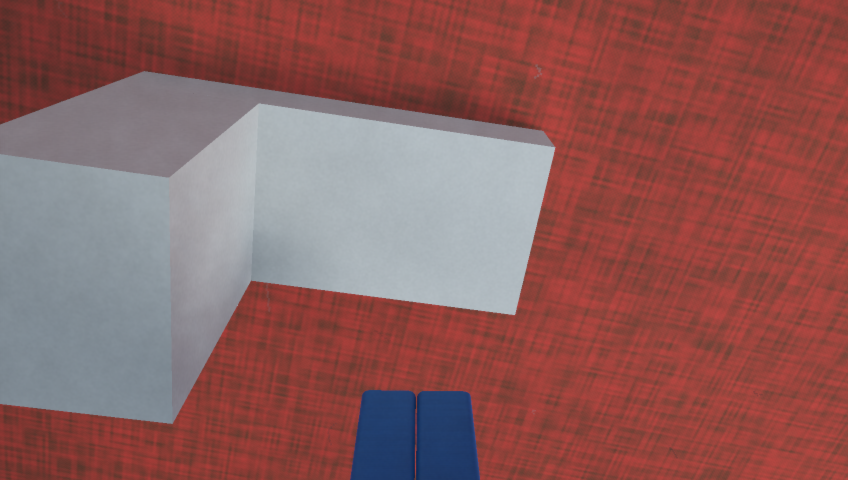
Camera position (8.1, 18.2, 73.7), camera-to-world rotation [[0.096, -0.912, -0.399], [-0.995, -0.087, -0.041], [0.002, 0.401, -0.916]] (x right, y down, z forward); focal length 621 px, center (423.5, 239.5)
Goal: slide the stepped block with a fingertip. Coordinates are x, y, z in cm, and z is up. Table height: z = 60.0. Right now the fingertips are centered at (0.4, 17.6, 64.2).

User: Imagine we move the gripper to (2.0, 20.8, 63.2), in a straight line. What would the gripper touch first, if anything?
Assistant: The stepped block

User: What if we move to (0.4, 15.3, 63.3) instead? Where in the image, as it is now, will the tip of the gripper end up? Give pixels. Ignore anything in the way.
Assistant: (527, 390)

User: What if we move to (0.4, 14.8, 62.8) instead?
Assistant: (546, 377)

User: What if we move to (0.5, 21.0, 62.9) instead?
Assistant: (250, 354)
